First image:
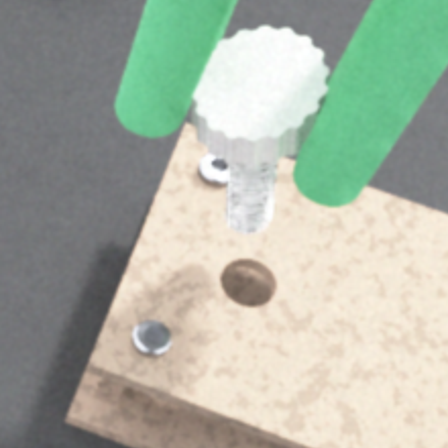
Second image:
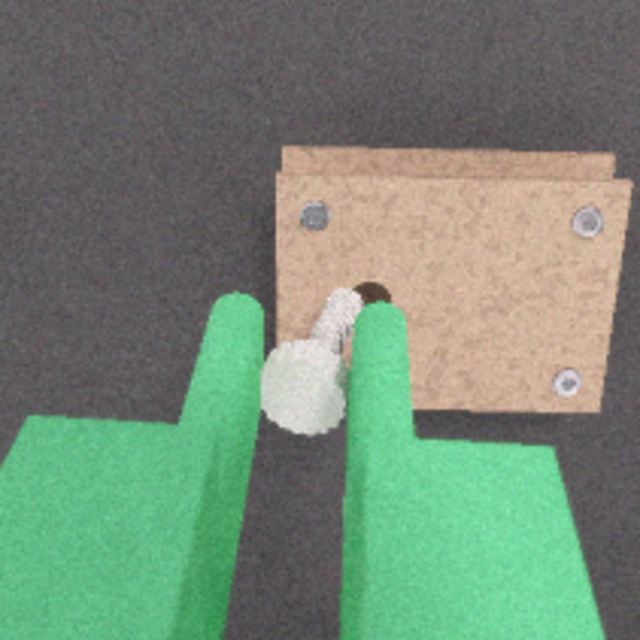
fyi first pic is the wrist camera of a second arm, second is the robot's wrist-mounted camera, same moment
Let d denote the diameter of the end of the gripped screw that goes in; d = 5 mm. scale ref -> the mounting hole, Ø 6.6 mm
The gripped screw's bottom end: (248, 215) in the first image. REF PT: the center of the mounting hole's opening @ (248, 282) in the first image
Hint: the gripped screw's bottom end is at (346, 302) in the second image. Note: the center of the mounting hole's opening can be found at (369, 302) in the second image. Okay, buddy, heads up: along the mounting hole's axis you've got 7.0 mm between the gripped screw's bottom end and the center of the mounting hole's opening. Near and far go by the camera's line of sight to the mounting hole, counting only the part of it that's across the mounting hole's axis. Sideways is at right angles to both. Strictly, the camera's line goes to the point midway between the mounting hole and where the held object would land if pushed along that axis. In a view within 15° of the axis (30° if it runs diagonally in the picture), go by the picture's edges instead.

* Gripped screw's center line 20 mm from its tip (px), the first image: (257, 100)
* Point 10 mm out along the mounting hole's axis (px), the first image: (280, 229)
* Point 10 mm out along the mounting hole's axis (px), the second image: (369, 331)
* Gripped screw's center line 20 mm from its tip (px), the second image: (305, 386)
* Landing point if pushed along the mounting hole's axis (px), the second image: (347, 283)
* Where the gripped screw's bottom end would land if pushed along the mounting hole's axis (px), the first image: (228, 253)

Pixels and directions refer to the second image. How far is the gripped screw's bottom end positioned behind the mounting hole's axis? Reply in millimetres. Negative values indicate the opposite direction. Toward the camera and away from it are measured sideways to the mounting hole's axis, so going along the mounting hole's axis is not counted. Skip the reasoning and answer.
-2.9

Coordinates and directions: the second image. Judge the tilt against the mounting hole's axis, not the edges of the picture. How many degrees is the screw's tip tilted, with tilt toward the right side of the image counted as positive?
14°

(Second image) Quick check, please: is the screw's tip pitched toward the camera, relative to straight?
Yes

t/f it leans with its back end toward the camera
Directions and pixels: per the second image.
false

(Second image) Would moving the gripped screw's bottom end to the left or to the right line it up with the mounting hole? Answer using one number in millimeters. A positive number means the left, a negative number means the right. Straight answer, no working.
-3.3

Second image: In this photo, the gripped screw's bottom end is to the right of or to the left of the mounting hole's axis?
Left

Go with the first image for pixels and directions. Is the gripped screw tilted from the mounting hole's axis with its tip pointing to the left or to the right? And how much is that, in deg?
Right, 12 degrees

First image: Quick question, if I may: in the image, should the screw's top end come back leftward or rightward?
It should come back 12° rightward.
